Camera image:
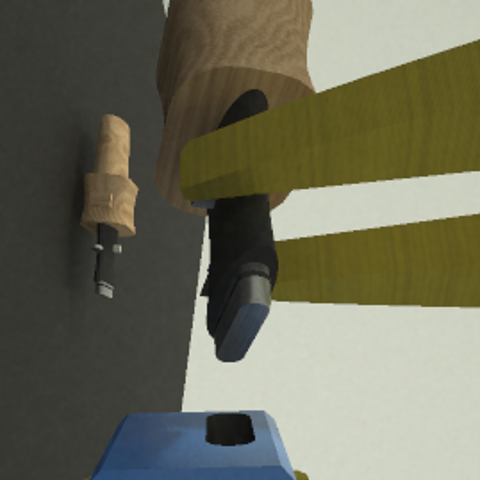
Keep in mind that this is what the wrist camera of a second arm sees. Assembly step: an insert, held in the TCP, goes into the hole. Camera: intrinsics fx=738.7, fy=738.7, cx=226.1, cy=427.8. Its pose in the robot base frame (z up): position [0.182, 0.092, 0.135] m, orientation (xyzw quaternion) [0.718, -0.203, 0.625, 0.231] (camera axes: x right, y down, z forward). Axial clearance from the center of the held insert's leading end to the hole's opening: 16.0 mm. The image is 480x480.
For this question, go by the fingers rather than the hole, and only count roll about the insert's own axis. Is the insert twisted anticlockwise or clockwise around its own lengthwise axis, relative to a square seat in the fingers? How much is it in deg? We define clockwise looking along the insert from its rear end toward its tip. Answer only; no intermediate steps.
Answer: Anticlockwise, 23°
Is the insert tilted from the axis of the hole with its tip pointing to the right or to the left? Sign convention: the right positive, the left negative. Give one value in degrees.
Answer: 1
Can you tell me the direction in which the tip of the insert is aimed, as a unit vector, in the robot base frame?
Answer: [-0.84, -0.53, 0.14]
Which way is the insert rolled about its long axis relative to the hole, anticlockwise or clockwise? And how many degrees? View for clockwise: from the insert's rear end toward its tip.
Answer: Anticlockwise, 14°
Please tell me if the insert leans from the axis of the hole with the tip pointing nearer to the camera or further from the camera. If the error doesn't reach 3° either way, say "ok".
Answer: Nearer
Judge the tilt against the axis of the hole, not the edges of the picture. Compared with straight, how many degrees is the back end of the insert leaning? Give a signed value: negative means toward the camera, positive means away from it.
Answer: +36°
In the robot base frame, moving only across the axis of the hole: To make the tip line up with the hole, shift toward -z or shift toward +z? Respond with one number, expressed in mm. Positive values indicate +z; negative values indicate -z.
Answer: -2.6
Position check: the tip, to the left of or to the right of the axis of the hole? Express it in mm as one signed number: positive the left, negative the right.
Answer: -2.3
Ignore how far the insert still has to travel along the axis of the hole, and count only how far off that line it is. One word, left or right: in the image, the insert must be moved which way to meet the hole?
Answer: left
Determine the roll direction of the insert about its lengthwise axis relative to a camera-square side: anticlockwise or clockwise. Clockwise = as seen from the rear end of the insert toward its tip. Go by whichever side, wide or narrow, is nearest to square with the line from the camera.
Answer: Anticlockwise
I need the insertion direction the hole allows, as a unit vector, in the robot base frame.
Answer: [-0.37, -0.93, 0.07]
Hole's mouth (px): [229, 427]
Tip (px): [241, 335]
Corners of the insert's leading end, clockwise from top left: [242, 302], [273, 305], [240, 363], [213, 360]
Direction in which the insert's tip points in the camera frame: [0.03, 0.93, -0.38]
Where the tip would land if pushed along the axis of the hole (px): [243, 430]
